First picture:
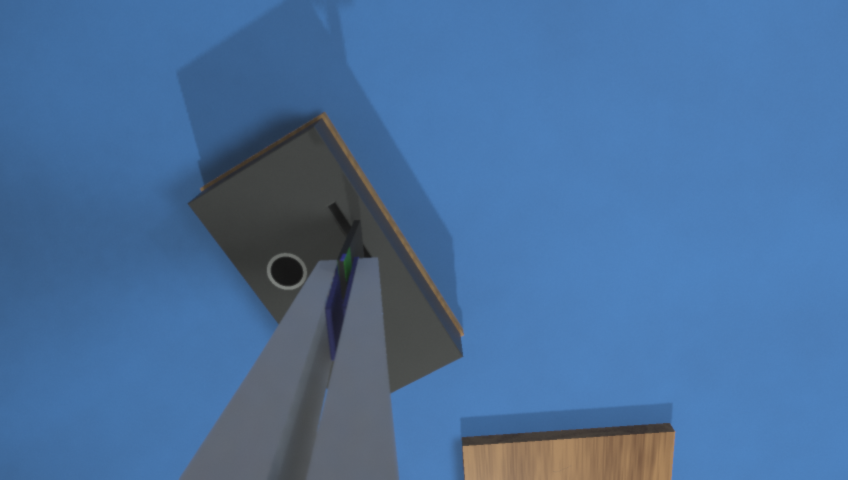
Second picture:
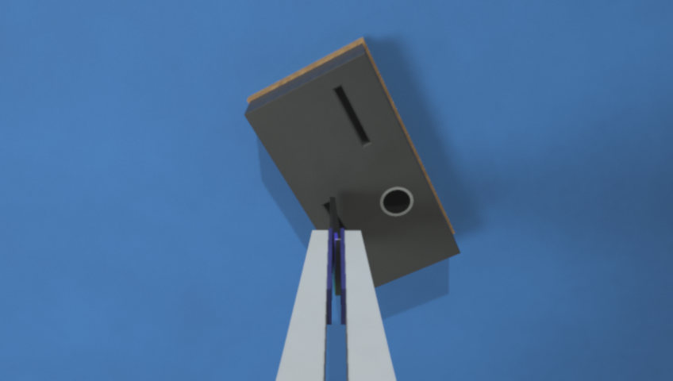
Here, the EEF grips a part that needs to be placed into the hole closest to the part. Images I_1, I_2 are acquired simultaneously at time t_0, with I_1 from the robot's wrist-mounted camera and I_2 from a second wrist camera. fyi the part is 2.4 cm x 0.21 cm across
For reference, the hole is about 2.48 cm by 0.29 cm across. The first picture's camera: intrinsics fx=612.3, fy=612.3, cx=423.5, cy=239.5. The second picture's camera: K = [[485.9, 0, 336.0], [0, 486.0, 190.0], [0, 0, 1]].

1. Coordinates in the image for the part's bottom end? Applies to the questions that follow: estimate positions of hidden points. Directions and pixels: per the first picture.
(360, 253)
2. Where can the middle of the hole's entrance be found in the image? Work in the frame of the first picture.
(351, 235)
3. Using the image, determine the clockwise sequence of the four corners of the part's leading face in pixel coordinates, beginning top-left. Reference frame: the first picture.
(354, 219), (360, 219), (367, 285), (361, 286)
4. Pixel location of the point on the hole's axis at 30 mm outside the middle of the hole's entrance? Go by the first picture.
(340, 270)
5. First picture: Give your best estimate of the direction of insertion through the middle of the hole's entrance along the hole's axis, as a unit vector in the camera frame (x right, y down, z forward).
[-0.01, -0.35, 0.94]
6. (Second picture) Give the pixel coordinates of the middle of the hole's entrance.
(339, 226)
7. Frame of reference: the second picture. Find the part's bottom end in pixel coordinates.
(332, 222)
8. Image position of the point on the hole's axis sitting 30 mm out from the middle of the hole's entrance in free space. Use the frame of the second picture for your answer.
(341, 270)
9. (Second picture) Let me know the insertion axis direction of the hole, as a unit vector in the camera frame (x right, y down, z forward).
[-0.01, -0.46, 0.89]
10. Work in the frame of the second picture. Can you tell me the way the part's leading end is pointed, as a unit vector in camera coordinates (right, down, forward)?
[-0.07, -0.44, 0.90]
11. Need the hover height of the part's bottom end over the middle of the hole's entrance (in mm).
4.8 mm
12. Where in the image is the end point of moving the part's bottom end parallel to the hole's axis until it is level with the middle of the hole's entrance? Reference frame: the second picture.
(332, 216)
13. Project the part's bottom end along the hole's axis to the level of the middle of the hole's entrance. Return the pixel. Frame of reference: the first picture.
(362, 248)
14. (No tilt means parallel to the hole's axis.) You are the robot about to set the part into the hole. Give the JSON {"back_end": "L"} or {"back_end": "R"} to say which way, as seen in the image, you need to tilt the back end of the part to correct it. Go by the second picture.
{"back_end": "L"}
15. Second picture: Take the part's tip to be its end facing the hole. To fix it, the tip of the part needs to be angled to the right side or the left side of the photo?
It needs to be angled to the right side.
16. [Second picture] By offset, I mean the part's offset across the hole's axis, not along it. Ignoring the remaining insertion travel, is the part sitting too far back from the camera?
No.
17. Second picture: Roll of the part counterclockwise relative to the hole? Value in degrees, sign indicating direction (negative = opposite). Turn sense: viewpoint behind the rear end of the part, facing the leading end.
-27.2
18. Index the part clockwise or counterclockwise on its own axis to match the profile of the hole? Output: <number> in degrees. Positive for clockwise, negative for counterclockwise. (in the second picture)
-27.2
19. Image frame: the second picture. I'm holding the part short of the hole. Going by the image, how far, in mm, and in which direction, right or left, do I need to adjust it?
3.1 mm, right
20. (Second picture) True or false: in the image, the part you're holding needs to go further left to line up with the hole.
False
